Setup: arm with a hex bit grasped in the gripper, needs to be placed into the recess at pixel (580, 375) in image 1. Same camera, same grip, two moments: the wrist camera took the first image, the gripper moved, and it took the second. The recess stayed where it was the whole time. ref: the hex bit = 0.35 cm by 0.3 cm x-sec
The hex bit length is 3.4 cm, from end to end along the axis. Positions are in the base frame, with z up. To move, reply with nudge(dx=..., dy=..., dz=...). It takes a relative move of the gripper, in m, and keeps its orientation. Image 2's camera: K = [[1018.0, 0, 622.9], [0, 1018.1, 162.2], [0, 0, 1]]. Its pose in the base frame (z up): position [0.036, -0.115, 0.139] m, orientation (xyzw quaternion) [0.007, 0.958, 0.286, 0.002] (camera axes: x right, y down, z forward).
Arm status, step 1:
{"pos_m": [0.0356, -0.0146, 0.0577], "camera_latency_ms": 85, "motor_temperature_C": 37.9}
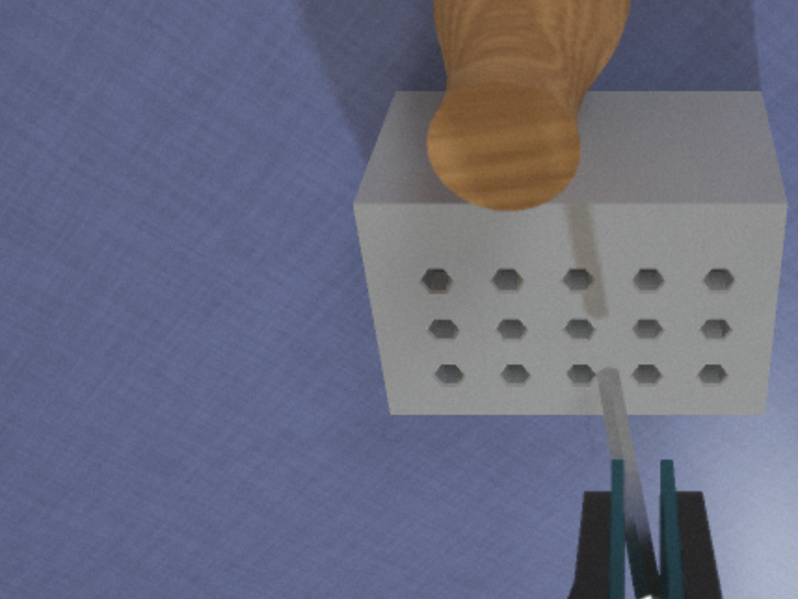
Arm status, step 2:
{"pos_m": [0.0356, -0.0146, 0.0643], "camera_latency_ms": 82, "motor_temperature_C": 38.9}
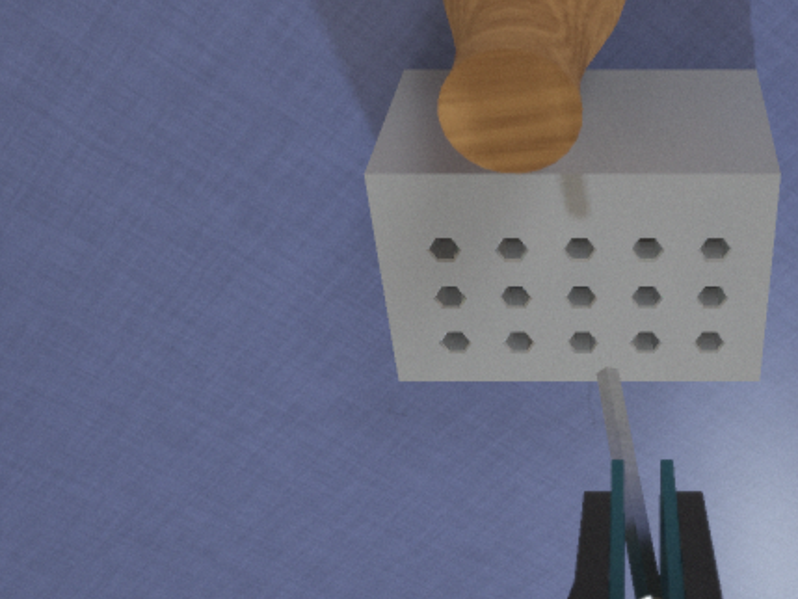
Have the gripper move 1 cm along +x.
nudge(dx=0.0100, dy=0.0000, dz=0.0000)

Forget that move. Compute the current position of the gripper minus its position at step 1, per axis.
[0.0000, 0.0000, 0.0066]

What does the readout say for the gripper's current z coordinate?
0.0643 m
